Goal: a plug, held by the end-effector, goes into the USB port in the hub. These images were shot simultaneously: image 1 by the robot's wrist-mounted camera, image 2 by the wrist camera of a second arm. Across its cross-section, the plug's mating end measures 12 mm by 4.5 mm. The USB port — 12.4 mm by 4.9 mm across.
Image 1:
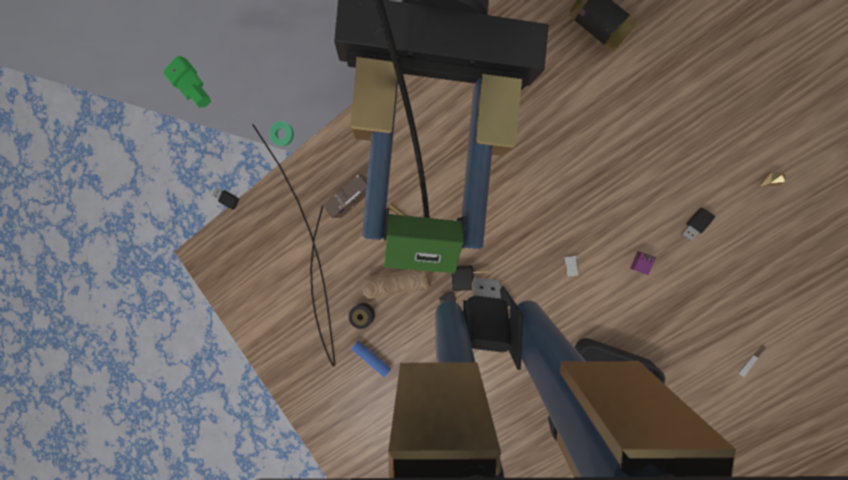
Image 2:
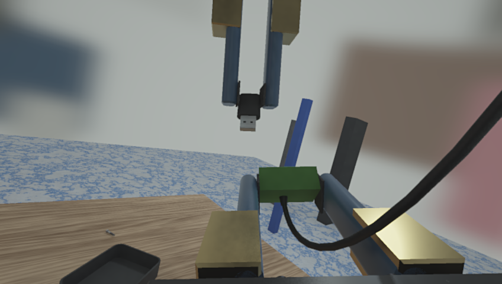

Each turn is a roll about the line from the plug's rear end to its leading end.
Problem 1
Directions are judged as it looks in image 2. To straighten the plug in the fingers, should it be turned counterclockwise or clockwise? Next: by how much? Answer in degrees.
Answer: clockwise, 7.6 degrees

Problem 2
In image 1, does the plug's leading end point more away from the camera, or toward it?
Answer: away
